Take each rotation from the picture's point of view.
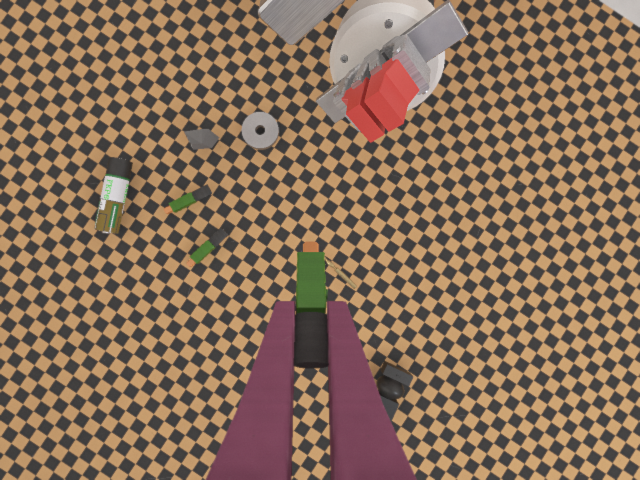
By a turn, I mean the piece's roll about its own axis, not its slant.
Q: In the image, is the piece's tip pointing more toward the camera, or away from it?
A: away
